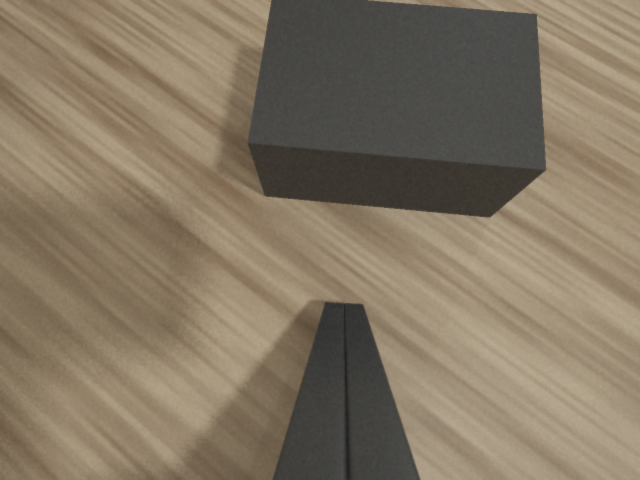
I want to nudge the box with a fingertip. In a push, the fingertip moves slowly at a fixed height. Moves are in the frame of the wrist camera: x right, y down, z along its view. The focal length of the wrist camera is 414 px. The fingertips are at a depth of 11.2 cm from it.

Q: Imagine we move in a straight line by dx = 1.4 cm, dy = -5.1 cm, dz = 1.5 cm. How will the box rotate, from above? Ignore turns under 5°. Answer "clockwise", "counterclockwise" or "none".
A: none
